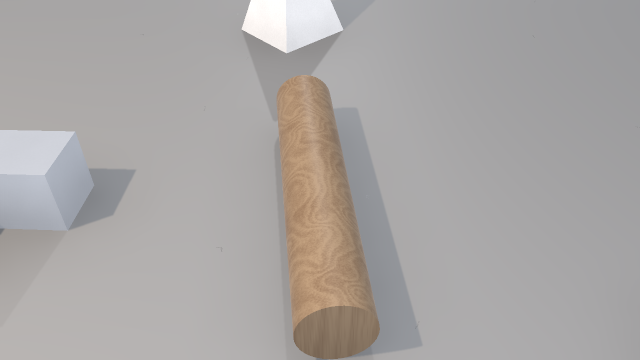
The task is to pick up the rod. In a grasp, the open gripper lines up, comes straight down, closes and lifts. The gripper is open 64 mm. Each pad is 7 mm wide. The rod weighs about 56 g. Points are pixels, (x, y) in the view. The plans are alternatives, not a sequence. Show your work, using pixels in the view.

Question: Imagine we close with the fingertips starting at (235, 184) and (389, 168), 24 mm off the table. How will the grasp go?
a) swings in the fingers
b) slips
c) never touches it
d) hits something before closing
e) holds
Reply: Way in: clear.
The fingers overlap it by 5 mm from their tips.
They meet a corner or a slope.
That's too steep for friction to hold.
Answer: b

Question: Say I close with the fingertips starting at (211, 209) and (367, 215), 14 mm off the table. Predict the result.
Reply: Way in: clear.
The fingers overlap it by 14 mm from their tips.
Width at the pads: 28 mm
Once gripped, the pads press on it about 5° from head-on.
Weight: about 56 g
Center of mass: (316, 189), 16 mm horizontally from the middle of where it's gripped
The pads can hold that.
Answer: It's held firmly, and lifts cleanly.

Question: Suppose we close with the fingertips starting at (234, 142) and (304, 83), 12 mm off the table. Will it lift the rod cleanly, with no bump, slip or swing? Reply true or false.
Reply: Way in: clear.
The fingers overlap it by 14 mm from their tips.
They only catch its edge, so the first finger pushes it aside.
Answer: false

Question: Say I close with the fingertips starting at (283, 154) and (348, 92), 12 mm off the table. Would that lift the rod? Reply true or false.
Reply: Way in: a finger hits the rod at (286, 138).
Answer: false

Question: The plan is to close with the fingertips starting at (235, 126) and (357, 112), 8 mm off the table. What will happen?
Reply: Way in: clear.
The fingers overlap it by 21 mm from their tips.
Width at the pads: 28 mm
Once gripped, the pads press on it head-on.
Weight: about 56 g
Center of mass: (316, 189), 65 mm horizontally from the middle of where it's gripped
The pads can hold that.
Answer: It's held firmly, and lifts cleanly.

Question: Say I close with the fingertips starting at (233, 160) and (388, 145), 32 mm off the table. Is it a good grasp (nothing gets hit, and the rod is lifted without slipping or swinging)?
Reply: Way in: clear.
Between the pads: nothing. They close 3 mm short of it.
Answer: No

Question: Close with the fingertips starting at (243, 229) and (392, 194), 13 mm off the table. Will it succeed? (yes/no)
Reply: Way in: clear.
The fingers overlap it by 16 mm from their tips.
Width at the pads: 30 mm
Once gripped, the pads press on it about 10° from head-on.
Weight: about 56 g
Center of mass: (316, 189), 13 mm horizontally from the middle of where it's gripped
The pads can hold that.
Answer: yes

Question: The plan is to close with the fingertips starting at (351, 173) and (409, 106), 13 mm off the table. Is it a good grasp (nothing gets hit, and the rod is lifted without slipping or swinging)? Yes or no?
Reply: Way in: a finger hits the rod at (339, 160).
Answer: No
